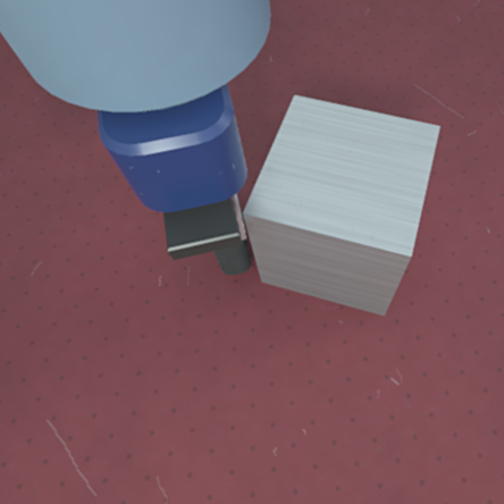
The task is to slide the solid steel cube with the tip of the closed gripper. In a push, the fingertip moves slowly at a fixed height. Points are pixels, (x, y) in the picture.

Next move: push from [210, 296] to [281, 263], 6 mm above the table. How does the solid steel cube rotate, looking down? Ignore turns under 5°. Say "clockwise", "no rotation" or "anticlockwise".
no rotation
